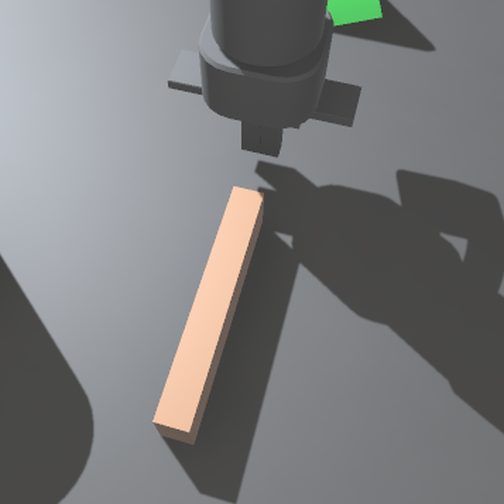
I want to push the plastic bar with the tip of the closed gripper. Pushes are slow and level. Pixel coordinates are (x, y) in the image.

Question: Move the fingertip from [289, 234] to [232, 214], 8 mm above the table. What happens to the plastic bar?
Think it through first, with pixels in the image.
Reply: In the image, it goes mostly left.
The center of mass is at [214, 308]. Projected to the push's height, it's at [215, 313].
The push's line passes above the center of mass.
Pushing left, above the center of mass, turns it counterclockwise.
Answer: It slides, and turns counterclockwise by about 20° (seen from above).
